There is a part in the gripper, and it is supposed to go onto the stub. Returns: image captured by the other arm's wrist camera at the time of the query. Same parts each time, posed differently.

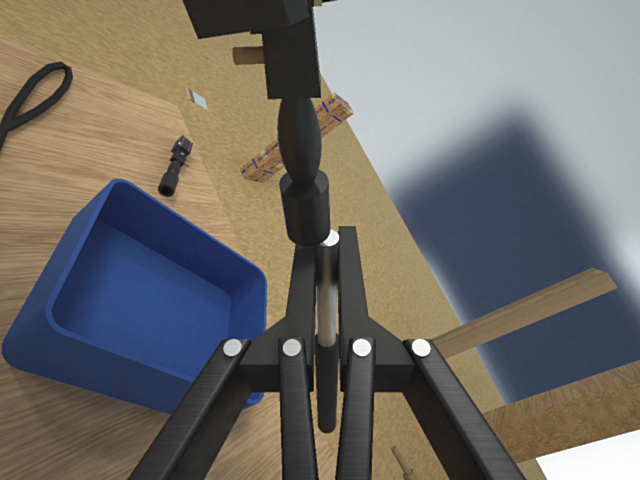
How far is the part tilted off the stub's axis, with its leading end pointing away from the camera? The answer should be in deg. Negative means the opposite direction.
3
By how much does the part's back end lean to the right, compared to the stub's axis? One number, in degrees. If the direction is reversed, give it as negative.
-2
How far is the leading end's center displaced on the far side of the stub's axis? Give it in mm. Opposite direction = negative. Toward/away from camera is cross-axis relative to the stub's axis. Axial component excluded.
-3

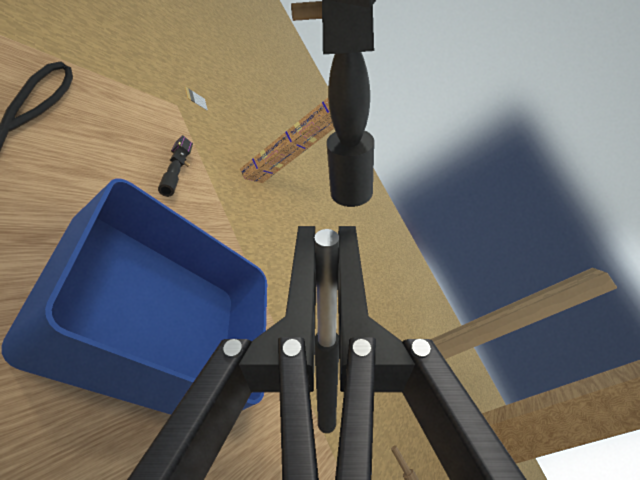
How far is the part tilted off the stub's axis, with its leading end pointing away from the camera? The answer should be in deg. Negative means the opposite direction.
4
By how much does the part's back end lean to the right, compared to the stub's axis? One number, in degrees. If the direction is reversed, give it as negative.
-4
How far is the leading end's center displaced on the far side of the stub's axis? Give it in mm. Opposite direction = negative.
9

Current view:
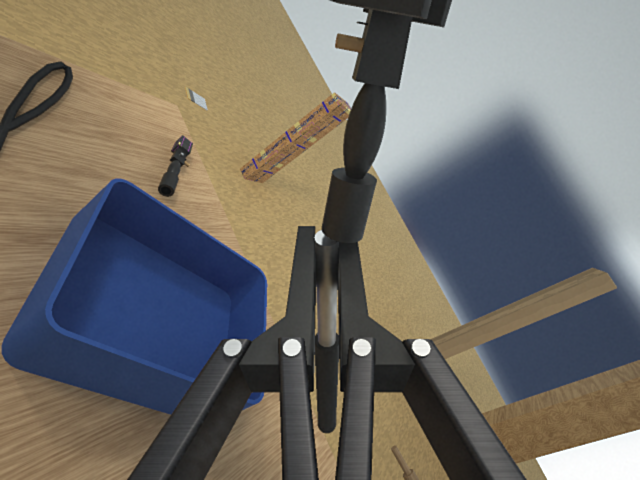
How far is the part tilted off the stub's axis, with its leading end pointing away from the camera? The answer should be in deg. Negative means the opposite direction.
-16
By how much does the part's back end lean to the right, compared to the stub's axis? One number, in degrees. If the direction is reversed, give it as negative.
10
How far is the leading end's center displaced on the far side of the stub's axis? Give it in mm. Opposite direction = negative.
-1

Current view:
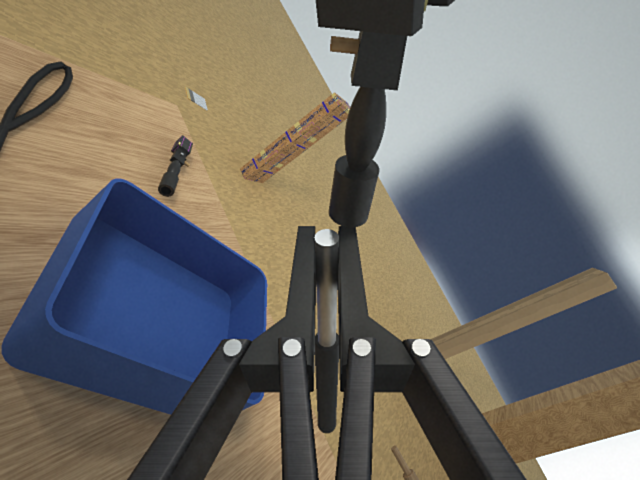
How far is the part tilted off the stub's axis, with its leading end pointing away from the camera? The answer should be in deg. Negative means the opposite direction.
1
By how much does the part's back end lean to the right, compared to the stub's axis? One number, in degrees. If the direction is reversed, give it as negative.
6
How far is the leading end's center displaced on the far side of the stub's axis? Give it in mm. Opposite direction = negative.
9

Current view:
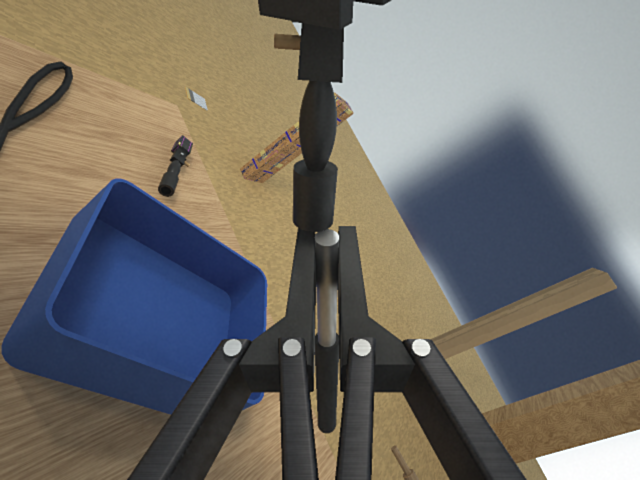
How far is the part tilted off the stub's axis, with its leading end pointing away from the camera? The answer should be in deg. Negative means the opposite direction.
-9
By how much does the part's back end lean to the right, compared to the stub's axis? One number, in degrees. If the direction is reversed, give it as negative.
4
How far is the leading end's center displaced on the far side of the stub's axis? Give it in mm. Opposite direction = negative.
6

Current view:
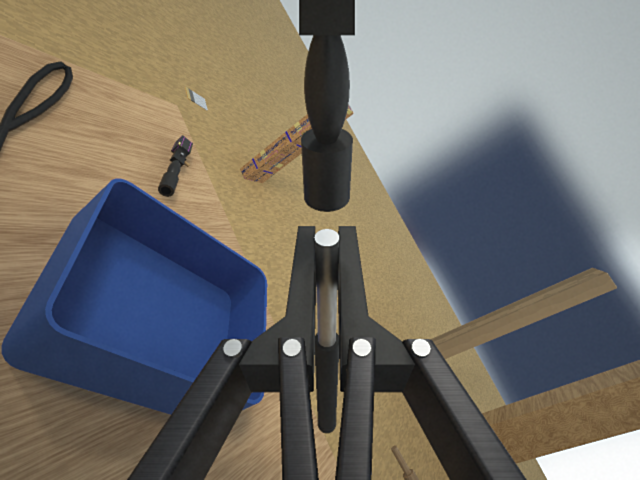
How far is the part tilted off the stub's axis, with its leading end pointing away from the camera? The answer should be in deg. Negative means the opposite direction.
0
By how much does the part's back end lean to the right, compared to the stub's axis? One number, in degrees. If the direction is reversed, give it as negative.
0
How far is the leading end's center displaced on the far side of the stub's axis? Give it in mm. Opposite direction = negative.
0

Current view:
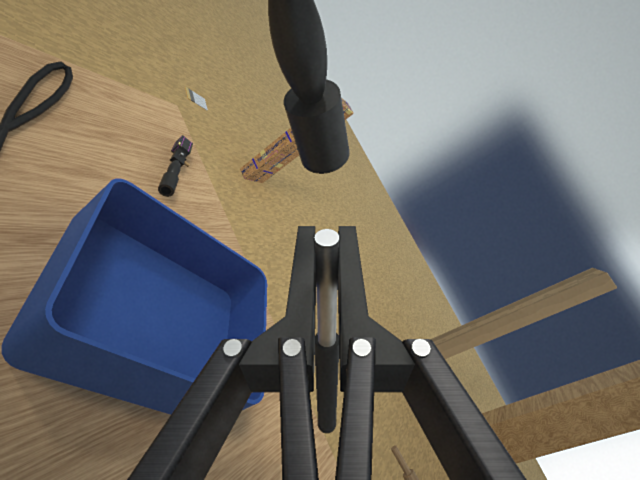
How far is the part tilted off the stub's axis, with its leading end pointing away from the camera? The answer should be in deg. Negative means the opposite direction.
13
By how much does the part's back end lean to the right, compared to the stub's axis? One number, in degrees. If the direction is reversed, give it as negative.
-9
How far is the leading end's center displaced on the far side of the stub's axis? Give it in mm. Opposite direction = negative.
2
